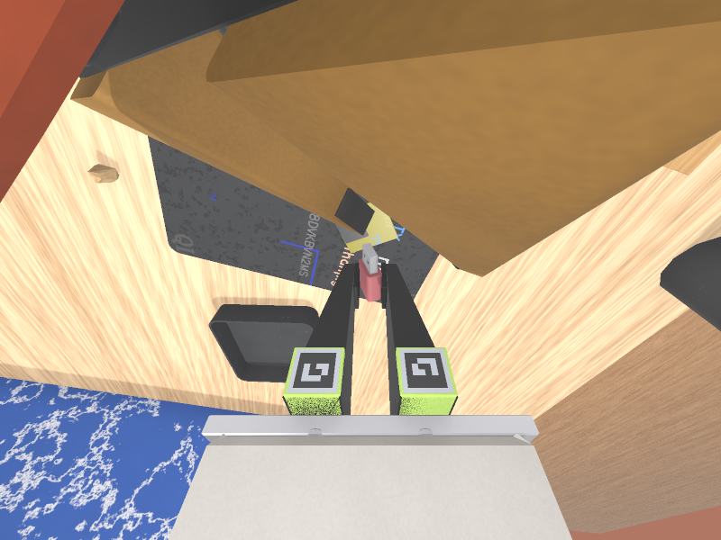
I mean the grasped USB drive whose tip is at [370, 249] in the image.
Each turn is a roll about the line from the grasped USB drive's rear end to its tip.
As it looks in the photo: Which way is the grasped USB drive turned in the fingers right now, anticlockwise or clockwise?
anticlockwise
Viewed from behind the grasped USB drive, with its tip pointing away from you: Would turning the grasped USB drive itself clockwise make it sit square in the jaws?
no
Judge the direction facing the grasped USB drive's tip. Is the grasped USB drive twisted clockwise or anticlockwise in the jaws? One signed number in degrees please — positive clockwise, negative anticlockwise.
-20
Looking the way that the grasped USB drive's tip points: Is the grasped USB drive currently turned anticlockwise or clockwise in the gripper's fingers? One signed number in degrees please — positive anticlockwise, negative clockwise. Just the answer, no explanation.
-20
